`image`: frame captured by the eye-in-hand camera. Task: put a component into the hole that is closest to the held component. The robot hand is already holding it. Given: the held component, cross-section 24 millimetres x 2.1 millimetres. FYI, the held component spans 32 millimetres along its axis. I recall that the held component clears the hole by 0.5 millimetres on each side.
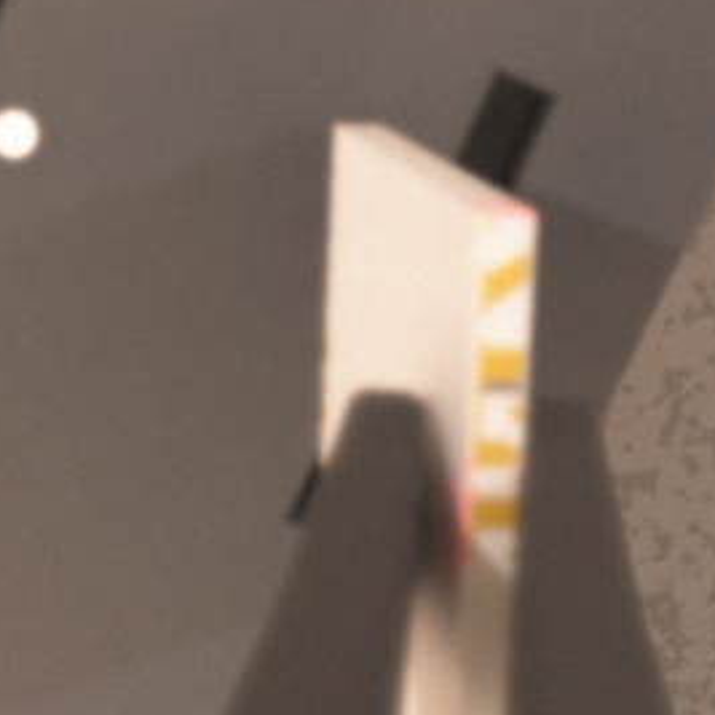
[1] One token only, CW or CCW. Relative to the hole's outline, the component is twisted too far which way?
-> CCW
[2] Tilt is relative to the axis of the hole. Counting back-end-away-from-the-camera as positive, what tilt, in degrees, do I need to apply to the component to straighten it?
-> 8 degrees
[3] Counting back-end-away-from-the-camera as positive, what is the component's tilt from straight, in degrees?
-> -8 degrees
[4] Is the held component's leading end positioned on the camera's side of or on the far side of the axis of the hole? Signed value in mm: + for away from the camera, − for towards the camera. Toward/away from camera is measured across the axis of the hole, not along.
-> +2.7
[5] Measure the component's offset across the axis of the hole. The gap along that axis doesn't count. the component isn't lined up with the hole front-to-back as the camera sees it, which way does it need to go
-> forward, toward the camera
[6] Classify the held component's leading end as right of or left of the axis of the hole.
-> Left
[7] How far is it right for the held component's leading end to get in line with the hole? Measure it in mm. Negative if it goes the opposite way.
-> +3.0
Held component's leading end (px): (346, 373)
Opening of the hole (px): (419, 314)
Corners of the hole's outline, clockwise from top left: (497, 71), (557, 99), (344, 548), (286, 522)
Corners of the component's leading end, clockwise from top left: (335, 124), (379, 125), (356, 617), (314, 618)
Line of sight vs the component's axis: 15°
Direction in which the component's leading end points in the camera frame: [-0.20, -0.11, 0.97]
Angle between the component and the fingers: 22°
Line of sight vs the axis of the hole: 15°
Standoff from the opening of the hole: 2.9 mm
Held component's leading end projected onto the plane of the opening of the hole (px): (350, 356)
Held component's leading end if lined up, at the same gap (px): (417, 330)
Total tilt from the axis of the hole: 14°
